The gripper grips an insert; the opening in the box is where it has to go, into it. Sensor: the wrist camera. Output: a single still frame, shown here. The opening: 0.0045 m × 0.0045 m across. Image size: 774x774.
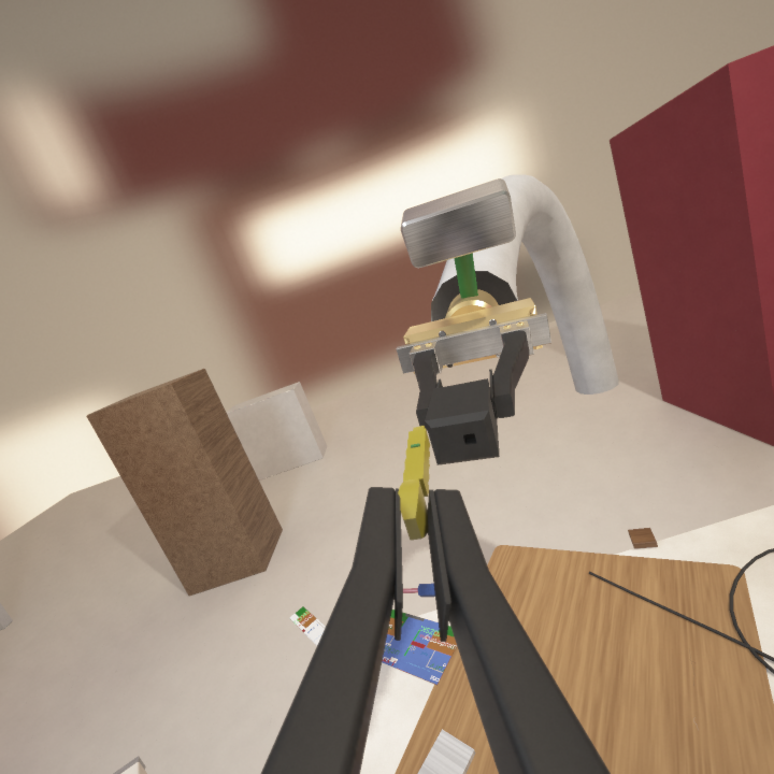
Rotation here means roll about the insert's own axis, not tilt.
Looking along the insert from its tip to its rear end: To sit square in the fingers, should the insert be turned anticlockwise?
Yes
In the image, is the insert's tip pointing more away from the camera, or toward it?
Away
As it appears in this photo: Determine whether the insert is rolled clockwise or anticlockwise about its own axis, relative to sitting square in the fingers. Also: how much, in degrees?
17.6 degrees anticlockwise
